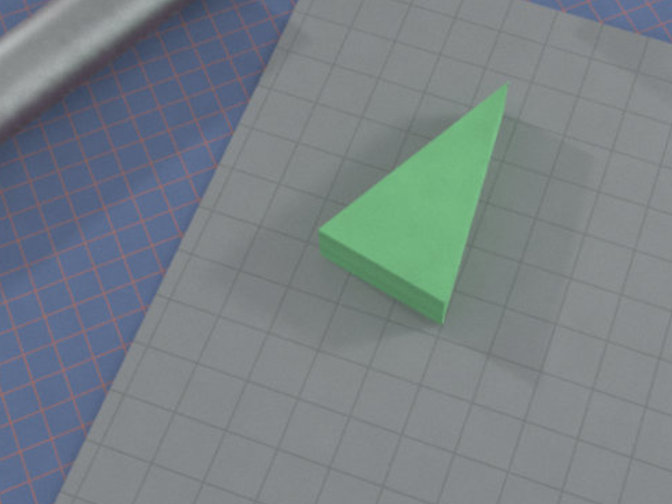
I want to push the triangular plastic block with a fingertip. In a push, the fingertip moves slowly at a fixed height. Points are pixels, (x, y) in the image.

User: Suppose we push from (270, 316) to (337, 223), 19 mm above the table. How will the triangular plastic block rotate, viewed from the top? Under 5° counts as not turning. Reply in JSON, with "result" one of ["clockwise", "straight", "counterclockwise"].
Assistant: {"result": "clockwise"}
